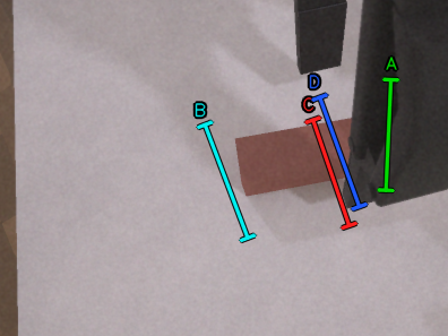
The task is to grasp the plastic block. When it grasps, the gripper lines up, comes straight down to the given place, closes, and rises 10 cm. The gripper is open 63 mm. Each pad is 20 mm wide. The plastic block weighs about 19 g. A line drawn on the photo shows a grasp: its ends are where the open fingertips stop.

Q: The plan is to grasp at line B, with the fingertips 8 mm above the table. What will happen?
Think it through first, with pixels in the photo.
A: Open fingertips: (204, 124) and (247, 237)
Way in: clear.
The fingers overlap it by 7 mm from their tips.
They meet a corner or a slope.
That's too steep for friction to hold.
Answer: It slips out as the fingers close.
